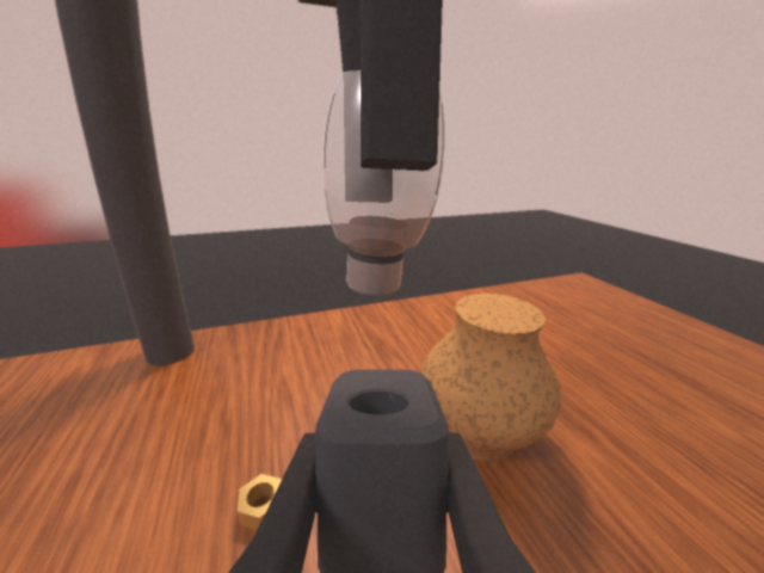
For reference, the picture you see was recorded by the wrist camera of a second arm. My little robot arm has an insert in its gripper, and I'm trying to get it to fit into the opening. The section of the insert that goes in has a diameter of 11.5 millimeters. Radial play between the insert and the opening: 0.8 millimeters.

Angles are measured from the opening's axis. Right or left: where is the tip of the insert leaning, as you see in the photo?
left
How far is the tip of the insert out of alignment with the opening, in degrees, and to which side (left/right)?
4 degrees, left
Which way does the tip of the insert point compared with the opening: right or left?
Left
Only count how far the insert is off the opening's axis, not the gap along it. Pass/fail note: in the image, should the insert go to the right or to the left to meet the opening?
To the right
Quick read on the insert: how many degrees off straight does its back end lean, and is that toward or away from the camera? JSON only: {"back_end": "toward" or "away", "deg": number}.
{"back_end": "toward", "deg": 20}
